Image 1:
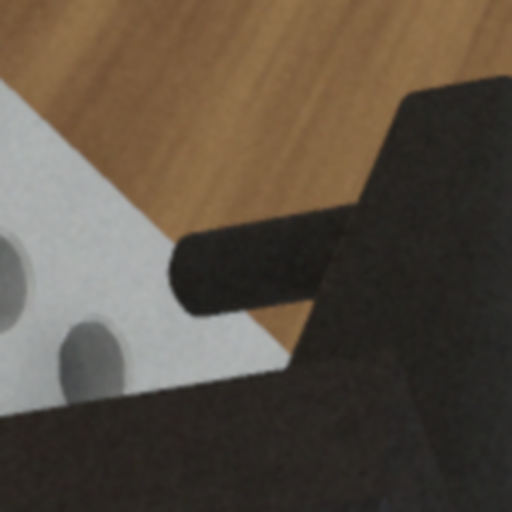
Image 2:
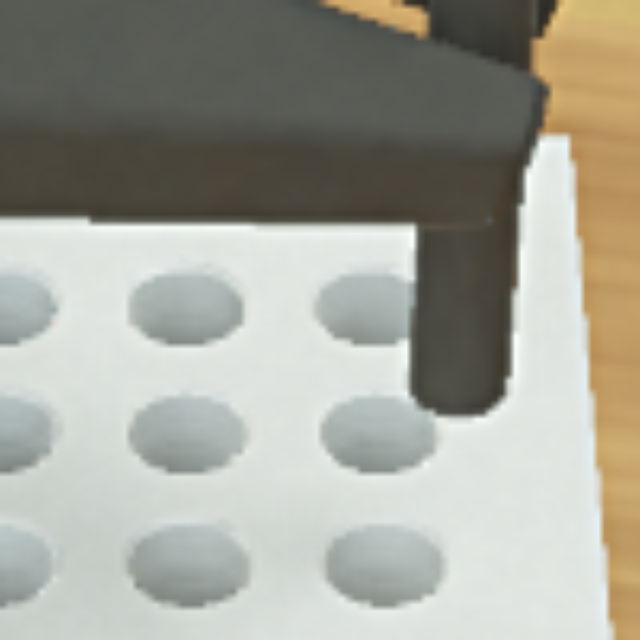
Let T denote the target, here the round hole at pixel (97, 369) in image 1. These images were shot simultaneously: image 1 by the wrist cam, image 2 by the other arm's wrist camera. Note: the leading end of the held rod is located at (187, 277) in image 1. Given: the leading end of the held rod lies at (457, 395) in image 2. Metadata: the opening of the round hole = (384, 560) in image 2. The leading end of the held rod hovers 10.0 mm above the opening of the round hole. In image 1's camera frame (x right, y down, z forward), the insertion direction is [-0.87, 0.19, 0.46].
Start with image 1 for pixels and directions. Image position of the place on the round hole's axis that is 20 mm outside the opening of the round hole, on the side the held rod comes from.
(311, 337)

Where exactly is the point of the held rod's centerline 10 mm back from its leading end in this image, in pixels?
(297, 258)

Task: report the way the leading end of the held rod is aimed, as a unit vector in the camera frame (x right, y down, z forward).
[-0.87, 0.19, 0.46]

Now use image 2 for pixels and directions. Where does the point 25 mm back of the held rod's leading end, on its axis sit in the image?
(479, 60)

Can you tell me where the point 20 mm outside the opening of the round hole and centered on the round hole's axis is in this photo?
(397, 308)

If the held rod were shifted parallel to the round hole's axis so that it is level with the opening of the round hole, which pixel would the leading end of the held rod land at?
(449, 518)

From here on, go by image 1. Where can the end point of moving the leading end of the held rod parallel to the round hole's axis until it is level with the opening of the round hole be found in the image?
(83, 295)

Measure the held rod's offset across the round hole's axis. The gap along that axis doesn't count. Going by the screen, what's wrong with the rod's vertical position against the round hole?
It's high

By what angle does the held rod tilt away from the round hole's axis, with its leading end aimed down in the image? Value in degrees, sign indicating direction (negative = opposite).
0

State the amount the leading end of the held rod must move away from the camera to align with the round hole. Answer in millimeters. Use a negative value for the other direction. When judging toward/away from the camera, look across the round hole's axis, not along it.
0.4

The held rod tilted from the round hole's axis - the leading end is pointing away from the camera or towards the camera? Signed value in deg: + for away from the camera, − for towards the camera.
0

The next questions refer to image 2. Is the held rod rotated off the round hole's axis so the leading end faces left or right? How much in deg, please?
0°
